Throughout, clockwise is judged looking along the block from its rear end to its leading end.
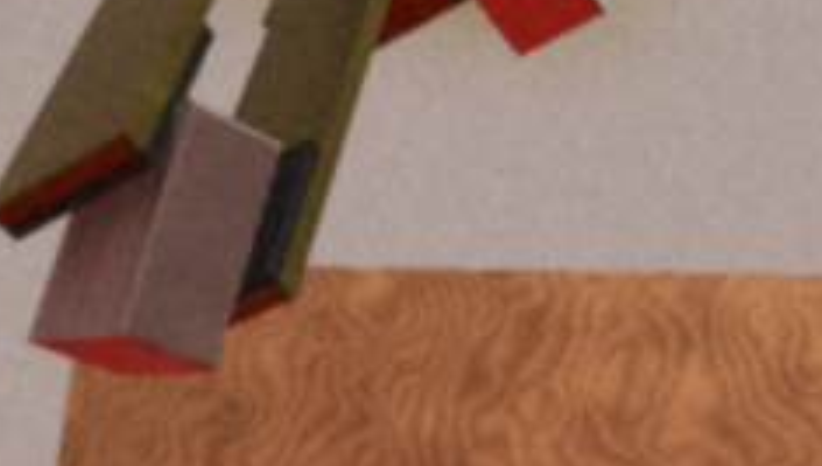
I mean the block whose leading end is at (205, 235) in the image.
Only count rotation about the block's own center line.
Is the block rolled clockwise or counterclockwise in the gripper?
Clockwise
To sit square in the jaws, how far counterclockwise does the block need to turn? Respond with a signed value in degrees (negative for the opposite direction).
18
